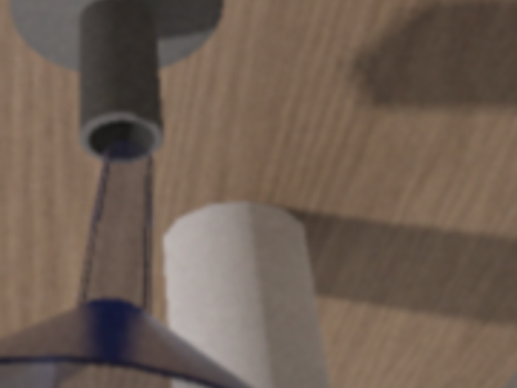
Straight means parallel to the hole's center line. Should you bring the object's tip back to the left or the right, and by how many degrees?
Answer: The left, 5°

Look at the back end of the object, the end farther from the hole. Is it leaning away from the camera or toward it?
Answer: Toward it

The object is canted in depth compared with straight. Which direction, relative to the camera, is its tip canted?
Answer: Away from the camera

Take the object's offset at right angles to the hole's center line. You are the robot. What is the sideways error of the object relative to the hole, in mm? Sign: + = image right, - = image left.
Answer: +0.9 mm

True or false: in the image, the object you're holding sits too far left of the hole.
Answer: False

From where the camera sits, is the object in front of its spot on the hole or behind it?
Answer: in front
